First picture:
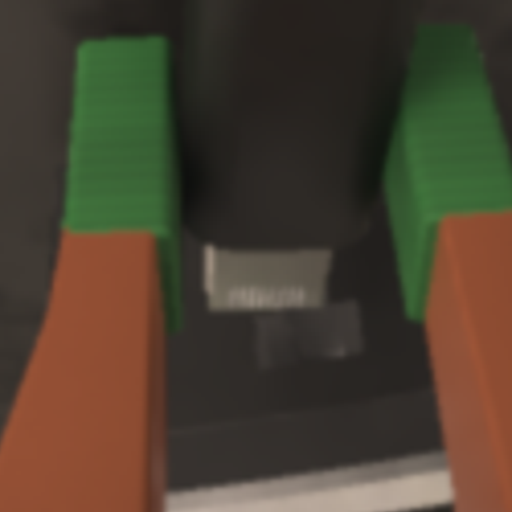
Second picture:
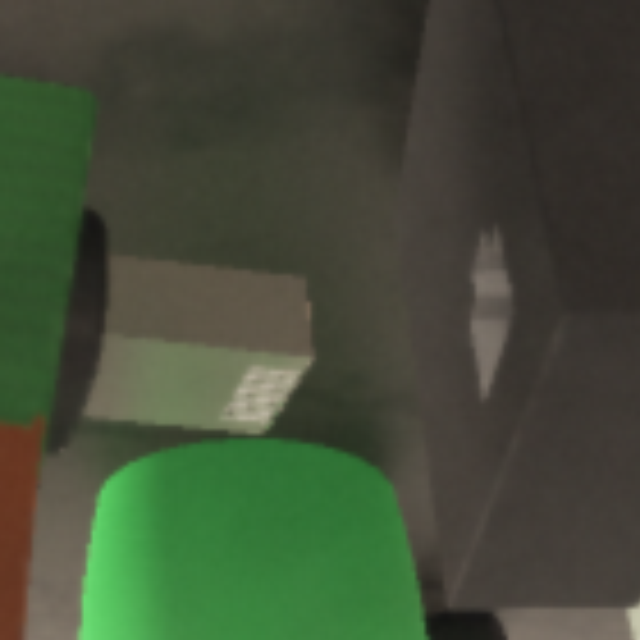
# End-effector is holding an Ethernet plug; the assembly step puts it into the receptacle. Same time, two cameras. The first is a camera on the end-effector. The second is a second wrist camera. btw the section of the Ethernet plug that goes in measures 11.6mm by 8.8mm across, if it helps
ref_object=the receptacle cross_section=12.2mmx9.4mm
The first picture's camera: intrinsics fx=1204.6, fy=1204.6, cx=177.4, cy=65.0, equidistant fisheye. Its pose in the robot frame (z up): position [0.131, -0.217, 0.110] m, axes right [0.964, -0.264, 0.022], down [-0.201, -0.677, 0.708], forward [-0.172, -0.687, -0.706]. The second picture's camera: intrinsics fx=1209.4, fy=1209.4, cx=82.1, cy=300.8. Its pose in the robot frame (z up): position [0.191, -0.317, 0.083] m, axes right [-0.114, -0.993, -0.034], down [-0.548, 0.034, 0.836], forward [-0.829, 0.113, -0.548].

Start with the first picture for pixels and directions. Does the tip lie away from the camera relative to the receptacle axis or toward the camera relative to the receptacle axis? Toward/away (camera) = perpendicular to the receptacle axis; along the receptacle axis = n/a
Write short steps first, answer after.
The first picture: tip at (262, 283), receptacle at (307, 334)
The second picture: tip at (286, 358), receptacle at (490, 316)
Let g be the gap along the axis, d the offset away from the first picture's camera, and s the offset to the right in the first picture
s ≈ -2.7 mm
In the first picture it looks 6.8 mm out along the axis: 0.54 g + 0.84 d + 0.02 s = 6.8
In the second picture it looks 14.2 mm out along the axis: 0.98 g + 0.15 d - 0.15 s = 14.2
Solving: g = 14.2 mm, d = -1.0 mm
So: Toward
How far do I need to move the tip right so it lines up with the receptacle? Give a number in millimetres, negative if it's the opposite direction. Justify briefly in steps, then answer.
Tip at (262, 283), receptacle at (307, 334)
Gap along the axis ≈ 14.3 mm
Pushed straight in, it lands at (288, 350)
Its miss has a component of 23.6 px left
Scale that way ≈ 8.71 px/mm
Offset = 23.6 / 8.71 = 2.7 mm
So: 2.7
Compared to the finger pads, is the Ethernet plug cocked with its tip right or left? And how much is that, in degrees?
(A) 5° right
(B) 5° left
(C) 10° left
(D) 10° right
B
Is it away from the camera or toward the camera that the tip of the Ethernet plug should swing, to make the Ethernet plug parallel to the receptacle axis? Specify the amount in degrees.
Toward, 5°
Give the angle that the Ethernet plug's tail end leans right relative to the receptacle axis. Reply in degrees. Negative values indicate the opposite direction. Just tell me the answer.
16
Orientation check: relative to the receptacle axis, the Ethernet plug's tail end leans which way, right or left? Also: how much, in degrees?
Right, 16°
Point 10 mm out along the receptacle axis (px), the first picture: (291, 288)
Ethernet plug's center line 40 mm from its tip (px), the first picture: (300, 5)
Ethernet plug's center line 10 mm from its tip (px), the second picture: (152, 344)
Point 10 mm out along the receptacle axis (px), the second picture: (346, 320)
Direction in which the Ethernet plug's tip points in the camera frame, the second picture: [0.98, 0.11, 0.14]
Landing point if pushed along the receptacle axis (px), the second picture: (487, 353)
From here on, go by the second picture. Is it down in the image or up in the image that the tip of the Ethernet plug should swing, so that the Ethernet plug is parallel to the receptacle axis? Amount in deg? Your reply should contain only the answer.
Up, 8°
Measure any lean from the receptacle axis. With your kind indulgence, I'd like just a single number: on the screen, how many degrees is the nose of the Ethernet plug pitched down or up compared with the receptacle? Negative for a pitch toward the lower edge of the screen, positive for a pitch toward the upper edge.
-8°
